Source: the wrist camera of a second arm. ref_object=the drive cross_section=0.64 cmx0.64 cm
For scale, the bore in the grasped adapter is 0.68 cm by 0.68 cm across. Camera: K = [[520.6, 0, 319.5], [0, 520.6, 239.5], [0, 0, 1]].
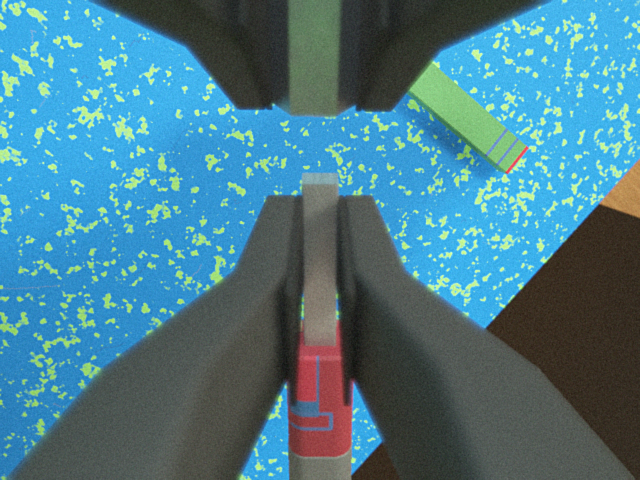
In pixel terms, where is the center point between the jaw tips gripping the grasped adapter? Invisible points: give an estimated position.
(314, 57)
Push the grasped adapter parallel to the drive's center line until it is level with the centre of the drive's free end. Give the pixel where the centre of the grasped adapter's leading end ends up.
(314, 176)
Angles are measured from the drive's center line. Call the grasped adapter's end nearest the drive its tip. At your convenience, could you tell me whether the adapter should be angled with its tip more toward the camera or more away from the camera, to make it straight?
Toward
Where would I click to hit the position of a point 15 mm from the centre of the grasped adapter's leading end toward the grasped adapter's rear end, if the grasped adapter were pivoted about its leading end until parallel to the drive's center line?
(313, 6)
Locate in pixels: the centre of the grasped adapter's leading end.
(314, 104)
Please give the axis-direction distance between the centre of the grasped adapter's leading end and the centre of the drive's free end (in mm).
12.6 mm
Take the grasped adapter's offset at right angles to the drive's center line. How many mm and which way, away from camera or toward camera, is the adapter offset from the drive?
0.9 mm away from the camera.
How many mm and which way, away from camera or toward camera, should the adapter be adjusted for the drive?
0.9 mm toward the camera.
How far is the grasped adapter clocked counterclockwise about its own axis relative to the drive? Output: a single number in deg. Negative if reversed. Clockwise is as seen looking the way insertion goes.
-31
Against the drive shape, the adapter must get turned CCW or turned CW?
CCW
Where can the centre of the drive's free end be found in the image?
(320, 178)
